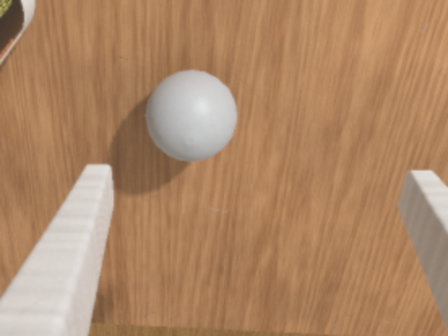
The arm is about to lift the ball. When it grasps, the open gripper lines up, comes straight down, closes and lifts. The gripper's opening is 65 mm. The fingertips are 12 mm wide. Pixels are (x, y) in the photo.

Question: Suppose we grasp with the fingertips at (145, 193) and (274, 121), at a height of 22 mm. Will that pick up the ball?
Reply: No.
